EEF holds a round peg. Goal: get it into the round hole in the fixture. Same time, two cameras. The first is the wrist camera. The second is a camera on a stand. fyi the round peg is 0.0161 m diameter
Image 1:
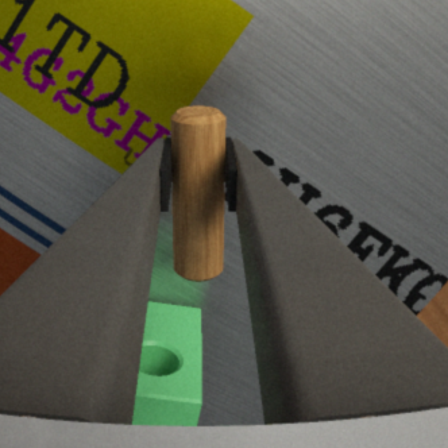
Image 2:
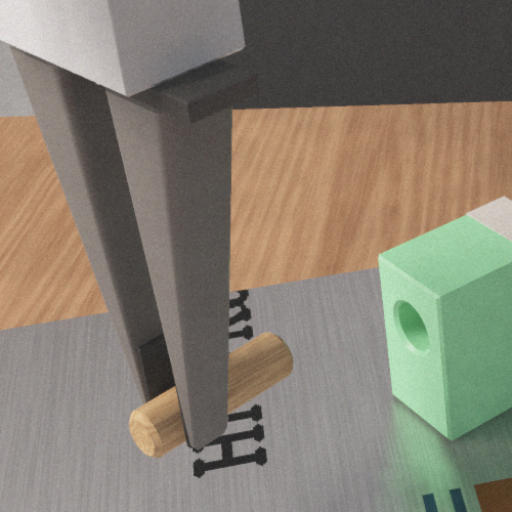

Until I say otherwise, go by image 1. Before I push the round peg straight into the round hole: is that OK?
Not yet. Swing the round peg's rear end 9° right, pivoting on its tip. Move the round peg 9.5 mm left and 7.7 mm away from the camera. Then guide it straight in.
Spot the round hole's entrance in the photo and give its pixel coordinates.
[155, 357]
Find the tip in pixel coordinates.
[198, 271]
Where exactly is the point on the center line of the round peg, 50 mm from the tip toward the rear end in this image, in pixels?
[198, 123]
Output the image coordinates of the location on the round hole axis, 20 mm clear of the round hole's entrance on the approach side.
[162, 315]
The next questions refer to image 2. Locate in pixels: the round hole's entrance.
[411, 328]
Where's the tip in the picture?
[280, 351]
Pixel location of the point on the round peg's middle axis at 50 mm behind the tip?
[151, 431]
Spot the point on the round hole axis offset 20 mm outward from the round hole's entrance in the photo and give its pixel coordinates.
[362, 352]
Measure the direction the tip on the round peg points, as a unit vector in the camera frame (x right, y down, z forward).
[0.66, -0.36, 0.66]
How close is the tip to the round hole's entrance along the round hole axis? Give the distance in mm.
45.1 mm
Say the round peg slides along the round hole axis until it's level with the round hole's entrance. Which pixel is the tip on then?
[393, 297]
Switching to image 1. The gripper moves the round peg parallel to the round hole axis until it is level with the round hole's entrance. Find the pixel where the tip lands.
[178, 374]
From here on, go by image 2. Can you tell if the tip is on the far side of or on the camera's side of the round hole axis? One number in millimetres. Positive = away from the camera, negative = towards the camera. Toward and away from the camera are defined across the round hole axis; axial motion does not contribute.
1.8
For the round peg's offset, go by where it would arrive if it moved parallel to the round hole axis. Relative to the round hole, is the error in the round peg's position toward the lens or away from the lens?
Away from the lens
